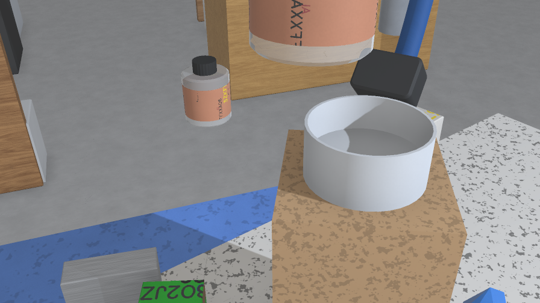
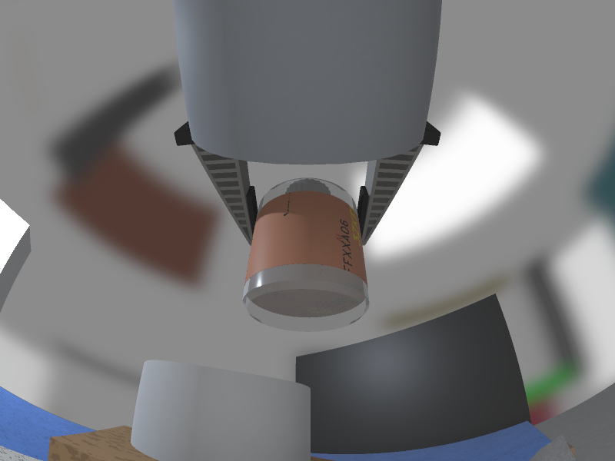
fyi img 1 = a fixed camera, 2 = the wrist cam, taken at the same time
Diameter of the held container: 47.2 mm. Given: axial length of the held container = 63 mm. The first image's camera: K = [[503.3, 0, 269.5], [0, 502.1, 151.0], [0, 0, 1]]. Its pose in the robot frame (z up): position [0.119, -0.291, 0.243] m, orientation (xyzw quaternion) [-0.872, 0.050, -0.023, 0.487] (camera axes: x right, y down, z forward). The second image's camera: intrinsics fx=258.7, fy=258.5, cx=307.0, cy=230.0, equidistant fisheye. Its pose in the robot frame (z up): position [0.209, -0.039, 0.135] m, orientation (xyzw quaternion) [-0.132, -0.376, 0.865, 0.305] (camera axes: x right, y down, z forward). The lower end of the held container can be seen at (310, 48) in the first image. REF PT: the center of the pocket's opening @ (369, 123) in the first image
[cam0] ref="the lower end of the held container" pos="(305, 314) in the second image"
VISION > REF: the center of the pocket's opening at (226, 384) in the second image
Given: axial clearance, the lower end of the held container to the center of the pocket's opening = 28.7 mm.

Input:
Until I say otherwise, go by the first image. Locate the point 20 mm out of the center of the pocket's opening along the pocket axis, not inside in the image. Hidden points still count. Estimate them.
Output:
(374, 76)
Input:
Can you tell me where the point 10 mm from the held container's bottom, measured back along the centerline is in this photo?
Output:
(311, 22)
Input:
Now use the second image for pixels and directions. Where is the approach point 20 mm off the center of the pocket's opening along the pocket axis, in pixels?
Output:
(233, 327)
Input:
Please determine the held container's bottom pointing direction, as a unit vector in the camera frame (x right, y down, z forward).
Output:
[-0.02, 0.77, -0.64]
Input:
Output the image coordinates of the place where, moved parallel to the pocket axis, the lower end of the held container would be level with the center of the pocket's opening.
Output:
(305, 391)
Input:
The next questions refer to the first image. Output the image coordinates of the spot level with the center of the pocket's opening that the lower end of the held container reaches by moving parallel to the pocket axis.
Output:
(308, 114)
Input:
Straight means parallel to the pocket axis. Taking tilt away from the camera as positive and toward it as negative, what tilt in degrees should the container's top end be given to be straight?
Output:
-3°
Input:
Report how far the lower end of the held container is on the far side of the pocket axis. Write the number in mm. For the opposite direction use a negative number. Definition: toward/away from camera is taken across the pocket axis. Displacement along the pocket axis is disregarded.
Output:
+4.2
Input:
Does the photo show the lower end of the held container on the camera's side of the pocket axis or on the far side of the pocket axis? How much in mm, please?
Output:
4.2 mm to the far side
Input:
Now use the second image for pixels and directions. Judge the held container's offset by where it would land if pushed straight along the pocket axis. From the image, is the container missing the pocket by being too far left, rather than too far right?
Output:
No
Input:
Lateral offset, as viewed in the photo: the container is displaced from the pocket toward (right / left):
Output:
Right
